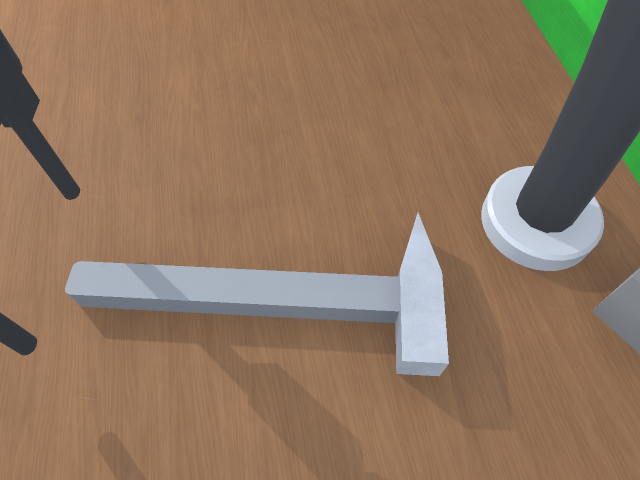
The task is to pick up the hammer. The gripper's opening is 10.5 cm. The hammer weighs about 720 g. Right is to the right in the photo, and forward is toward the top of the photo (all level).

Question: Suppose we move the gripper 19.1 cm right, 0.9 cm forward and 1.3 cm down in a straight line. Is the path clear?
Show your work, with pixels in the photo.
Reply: Path of the gripper's tip: (52, 262) to (328, 259)
Height above the table: 4.2 cm to 2.9 cm
Nothing is in the way.
Answer: Yes
